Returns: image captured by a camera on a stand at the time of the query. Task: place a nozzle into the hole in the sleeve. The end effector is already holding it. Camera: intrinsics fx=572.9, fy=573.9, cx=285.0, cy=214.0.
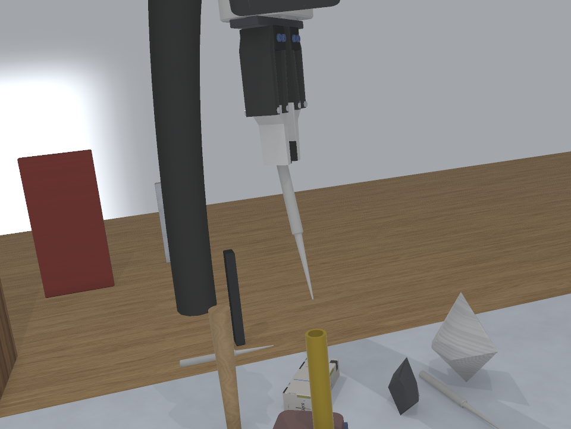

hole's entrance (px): (315, 333)
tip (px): (312, 299)
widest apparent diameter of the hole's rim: 16 px
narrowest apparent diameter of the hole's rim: 7 px
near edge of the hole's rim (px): (316, 337)
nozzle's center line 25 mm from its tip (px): (305, 268)
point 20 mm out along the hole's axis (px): (313, 309)
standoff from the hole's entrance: 26.3 mm
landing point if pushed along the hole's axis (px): (315, 330)
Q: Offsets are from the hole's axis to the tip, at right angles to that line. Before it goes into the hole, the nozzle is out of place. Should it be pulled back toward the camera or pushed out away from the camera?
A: Pulled back
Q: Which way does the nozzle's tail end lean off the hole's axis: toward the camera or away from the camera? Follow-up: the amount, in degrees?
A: 17 degrees away
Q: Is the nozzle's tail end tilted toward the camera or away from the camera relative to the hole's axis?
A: away
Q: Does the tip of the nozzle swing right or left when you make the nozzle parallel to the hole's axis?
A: left
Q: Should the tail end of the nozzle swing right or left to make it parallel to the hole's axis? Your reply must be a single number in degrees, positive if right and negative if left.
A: +8
